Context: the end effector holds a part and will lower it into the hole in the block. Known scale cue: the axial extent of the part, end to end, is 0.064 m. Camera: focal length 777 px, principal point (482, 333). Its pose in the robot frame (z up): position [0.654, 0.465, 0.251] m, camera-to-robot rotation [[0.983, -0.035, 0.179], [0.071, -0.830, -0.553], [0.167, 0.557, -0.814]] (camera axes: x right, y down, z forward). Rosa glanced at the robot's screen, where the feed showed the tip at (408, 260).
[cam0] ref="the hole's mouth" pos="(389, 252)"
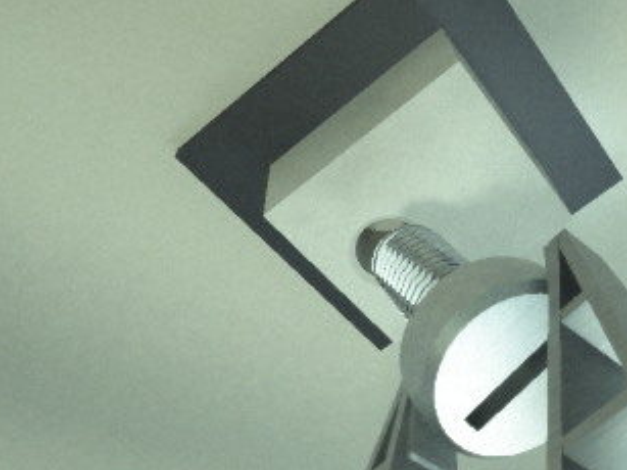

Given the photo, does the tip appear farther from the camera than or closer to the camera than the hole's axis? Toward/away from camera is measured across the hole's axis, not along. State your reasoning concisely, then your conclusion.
Tip at (408, 260), hole at (389, 252)
Gap along the axis ≈ 33.8 mm
Pushed straight in, it lands at (398, 203)
Its miss has a component of 47.1 px closer to the camera
Scale that way ≈ 3.08 px/mm
Offset = 47.1 / 3.08 = 15.3 mm
Answer: closer
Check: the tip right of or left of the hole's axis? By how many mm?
4.8 mm right
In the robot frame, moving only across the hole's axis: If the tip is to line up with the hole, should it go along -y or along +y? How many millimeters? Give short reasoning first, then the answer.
Move right ≈ -4.8 mm, along [0.99, 0.16, 0.00]
Move farther from the camera ≈ 15.3 mm, along [0.16, -0.99, 0.00]
y: -4.8 × 0.16 + 15.3 × -0.99 = -15.9 mm
Answer: 15.9 mm -y
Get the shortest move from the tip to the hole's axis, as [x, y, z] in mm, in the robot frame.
[-2.3, -15.9, 0.0]
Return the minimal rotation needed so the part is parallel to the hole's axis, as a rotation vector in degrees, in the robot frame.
[8, -14, 0]
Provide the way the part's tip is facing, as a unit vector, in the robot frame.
[-0.24, -0.13, -0.96]
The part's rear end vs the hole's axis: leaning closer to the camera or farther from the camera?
closer
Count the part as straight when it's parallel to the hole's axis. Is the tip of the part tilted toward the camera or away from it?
away
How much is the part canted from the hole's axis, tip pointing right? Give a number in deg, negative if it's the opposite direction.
-15
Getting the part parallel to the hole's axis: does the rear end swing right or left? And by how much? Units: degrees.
15° left
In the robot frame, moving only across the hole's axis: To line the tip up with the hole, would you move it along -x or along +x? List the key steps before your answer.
Move right ≈ -4.8 mm, along [0.99, 0.16, 0.00]
Move farther from the camera ≈ 15.3 mm, along [0.16, -0.99, 0.00]
x: -4.8 × 0.99 + 15.3 × 0.16 = -2.3 mm
Answer: -x
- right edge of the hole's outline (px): (423, 247)
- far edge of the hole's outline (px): (395, 281)
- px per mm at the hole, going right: 3.4
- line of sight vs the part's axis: 28°
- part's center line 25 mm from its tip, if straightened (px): (418, 313)
